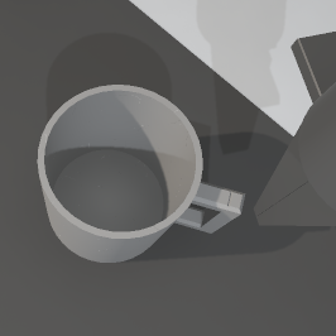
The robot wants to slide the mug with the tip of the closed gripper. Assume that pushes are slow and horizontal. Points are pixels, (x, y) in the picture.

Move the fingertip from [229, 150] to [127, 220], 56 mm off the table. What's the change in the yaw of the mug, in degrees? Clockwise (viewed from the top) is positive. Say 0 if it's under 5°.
22
